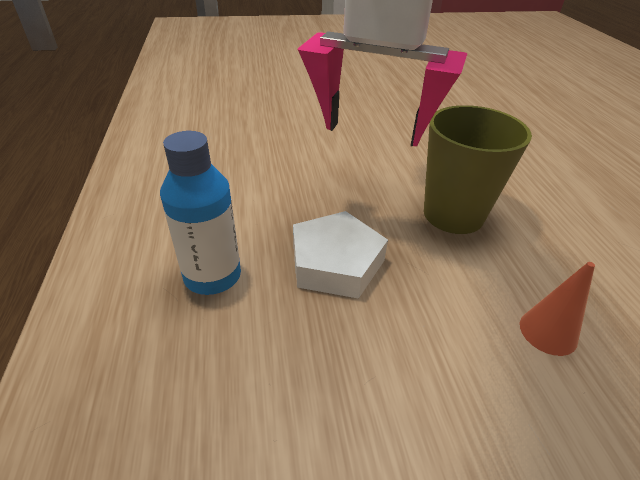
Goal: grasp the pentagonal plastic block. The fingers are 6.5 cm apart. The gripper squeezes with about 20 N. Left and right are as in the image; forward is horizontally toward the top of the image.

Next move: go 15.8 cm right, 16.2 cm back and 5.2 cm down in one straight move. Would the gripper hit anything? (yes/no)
yes
